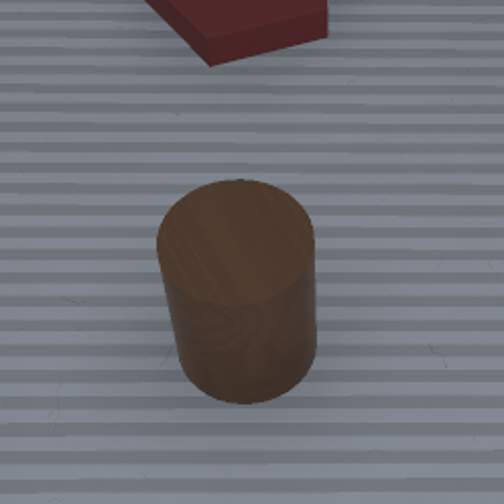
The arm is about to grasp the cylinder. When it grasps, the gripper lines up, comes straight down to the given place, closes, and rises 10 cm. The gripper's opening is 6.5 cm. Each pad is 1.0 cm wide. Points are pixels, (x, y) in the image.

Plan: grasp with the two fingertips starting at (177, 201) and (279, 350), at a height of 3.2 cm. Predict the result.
It's held firmly, and lifts cleanly.
